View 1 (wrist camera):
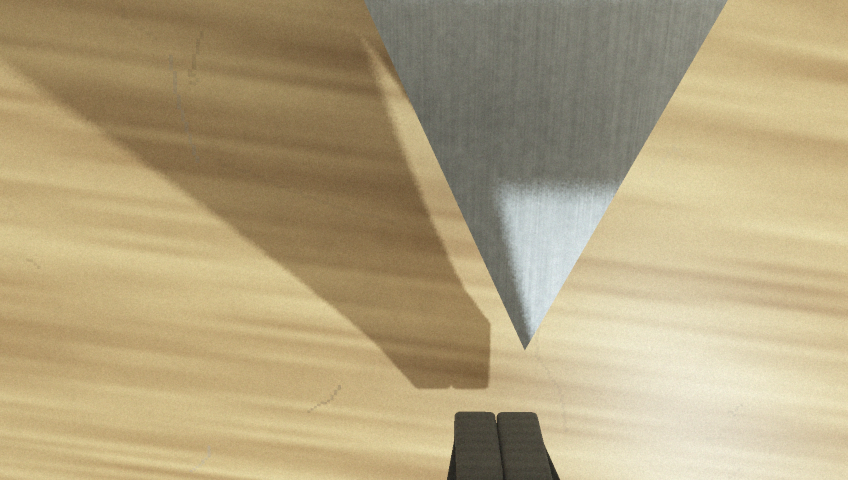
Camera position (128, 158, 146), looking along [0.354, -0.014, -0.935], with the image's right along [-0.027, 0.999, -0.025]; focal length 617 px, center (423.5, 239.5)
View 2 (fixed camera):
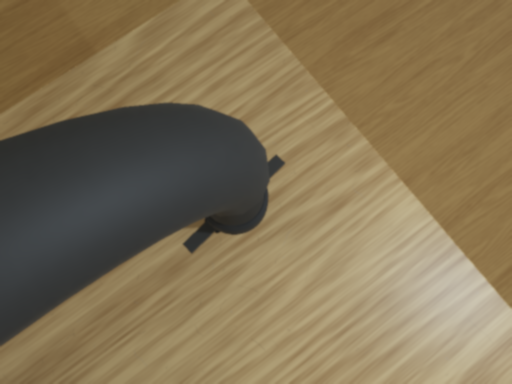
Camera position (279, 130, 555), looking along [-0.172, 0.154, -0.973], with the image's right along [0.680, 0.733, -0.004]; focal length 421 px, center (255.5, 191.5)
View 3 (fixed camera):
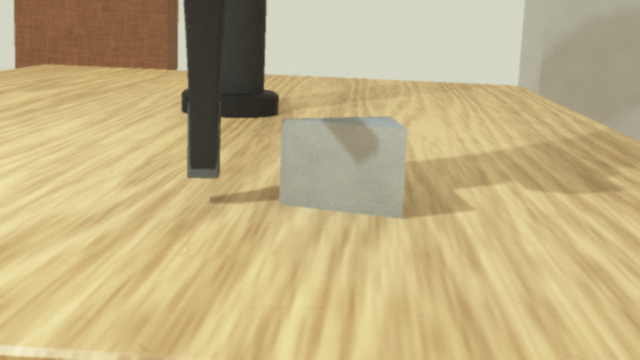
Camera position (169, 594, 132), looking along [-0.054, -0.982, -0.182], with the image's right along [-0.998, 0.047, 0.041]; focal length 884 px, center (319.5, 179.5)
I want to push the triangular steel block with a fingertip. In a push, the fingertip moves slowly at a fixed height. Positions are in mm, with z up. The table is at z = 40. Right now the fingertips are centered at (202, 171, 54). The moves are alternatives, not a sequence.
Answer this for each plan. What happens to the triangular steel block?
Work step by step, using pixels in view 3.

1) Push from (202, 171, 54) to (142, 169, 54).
Center of mass: (357, 164)
Path: (203, 175) to (326, 178)
The line of the push goes through the center of mass.
That leaves almost no lever to turn it.
Answer: It slides along with almost no turn.

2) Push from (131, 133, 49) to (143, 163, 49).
Center of mass: (357, 164)
Path: (344, 175) to (323, 185)
Looking along the push, its line passes 17 mm right of the center of mass.
Pushing on the right turns it counterclockwise.
Answer: It slides, and turns counterclockwise by about 20° (seen from above).

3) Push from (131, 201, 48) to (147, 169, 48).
Center of mass: (357, 164)
Path: (353, 204) to (315, 189)
Looking along the push, its line passes 18 mm left of the center of mass.
Pushing on the left turns it clockwise.
Answer: It slides, and turns clockwise by about 30° (seen from above).
